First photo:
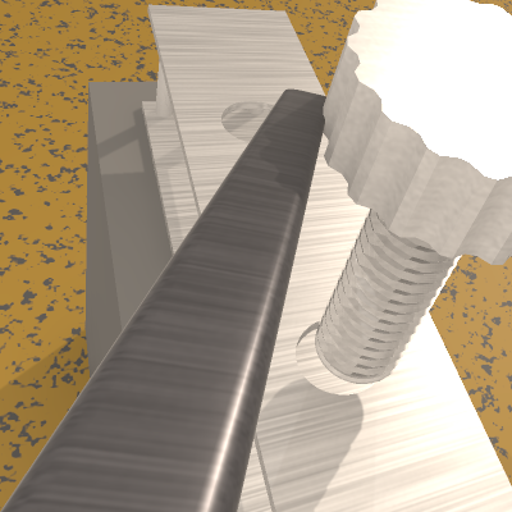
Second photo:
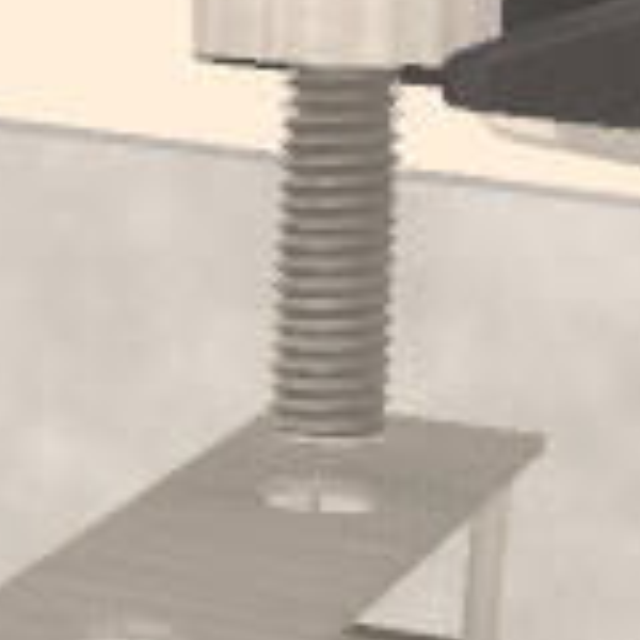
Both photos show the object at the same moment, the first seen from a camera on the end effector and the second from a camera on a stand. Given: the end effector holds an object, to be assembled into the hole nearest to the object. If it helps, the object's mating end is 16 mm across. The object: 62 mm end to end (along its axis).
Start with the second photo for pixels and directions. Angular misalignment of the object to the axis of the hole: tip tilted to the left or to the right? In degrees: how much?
1 degree right
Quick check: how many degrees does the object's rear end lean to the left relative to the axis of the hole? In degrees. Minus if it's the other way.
1
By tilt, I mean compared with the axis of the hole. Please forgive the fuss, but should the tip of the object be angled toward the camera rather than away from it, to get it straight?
No
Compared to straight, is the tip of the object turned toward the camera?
Yes
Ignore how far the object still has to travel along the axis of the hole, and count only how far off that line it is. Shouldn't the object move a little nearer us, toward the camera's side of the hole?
Yes
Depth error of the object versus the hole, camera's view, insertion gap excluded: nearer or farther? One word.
farther
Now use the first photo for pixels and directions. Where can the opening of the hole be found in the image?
(341, 354)
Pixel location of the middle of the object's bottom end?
(357, 345)
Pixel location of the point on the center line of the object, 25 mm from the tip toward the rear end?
(402, 257)
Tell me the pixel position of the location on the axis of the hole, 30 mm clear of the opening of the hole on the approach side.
(378, 242)
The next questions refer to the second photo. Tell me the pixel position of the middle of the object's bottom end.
(327, 437)
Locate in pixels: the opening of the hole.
(319, 494)
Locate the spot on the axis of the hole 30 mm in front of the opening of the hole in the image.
(335, 264)
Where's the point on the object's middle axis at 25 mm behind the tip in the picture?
(336, 243)
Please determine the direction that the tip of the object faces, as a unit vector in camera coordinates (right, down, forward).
[-0.02, 0.97, 0.23]
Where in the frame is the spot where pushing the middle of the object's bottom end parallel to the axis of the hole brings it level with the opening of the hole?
(323, 488)
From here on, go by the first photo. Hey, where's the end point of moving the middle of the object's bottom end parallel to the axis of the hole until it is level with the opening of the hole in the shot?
(349, 368)
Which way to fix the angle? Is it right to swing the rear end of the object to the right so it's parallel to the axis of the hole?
no
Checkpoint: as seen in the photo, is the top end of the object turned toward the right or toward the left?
right
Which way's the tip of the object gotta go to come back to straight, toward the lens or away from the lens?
Toward
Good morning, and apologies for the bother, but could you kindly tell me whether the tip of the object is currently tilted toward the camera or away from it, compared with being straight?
Away
